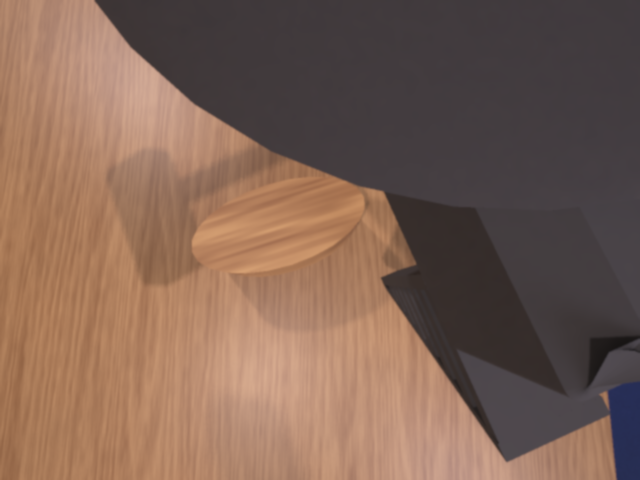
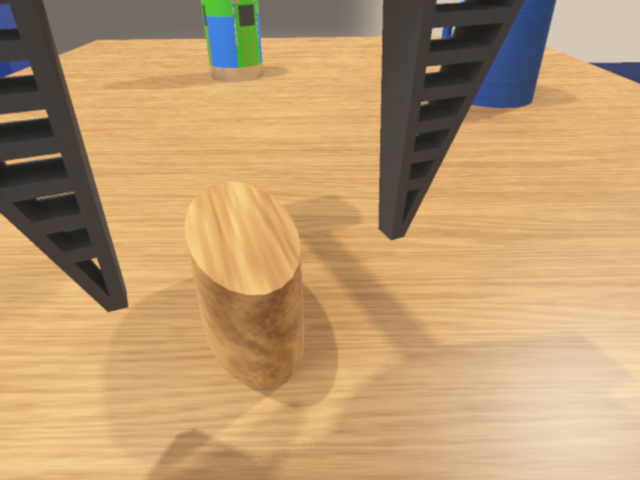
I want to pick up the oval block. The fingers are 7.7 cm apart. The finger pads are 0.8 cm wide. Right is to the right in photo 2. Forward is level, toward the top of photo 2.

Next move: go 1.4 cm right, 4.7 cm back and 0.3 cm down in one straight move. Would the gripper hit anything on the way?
No
